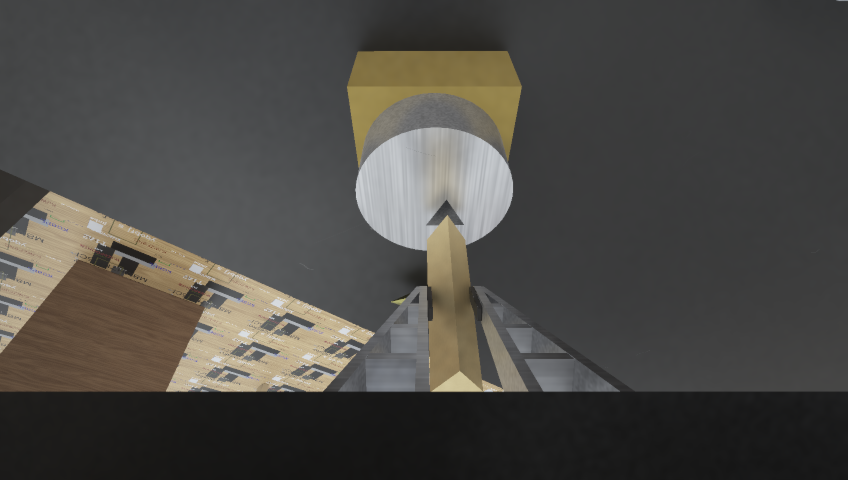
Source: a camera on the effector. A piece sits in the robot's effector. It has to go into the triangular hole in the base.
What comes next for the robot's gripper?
It's lined up and straight, so push it straight in.
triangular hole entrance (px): (445,217)
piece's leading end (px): (446,231)
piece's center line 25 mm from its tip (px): (449,273)
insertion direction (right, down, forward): [0.00, -0.72, 0.70]
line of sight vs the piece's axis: 44.7°
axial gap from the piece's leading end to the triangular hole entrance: 10.0 mm
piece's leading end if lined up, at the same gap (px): (446,231)
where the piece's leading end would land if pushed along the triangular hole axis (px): (445,217)
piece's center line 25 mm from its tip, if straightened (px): (448,273)
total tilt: 0.5°
